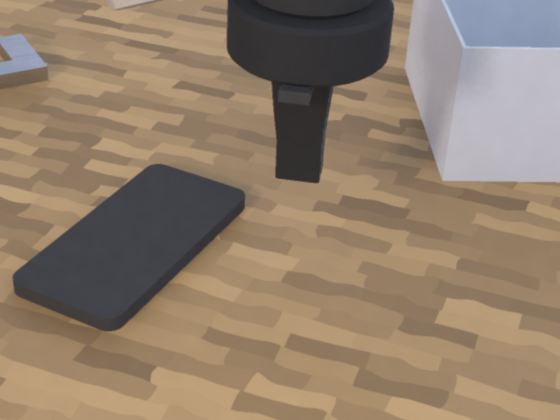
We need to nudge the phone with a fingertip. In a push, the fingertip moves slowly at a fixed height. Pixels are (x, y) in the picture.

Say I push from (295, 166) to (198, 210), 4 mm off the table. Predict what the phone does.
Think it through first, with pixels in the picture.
In the picture, it goes mostly left.
The center of mass is at (136, 239).
The push's line passes through the center of mass.
Pushing left, through the center of mass, slides it with almost no turn.
Answer: It slides along with almost no turn.
